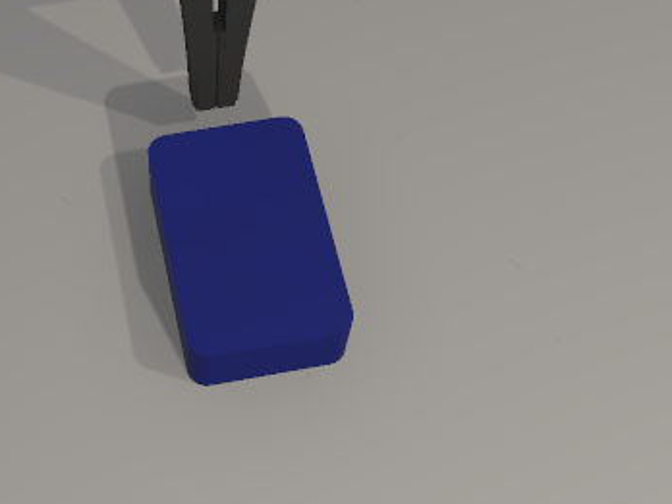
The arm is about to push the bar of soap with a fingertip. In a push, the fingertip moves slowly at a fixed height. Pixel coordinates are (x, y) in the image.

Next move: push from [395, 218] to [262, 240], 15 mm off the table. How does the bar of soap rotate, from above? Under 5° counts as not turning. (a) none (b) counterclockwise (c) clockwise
a
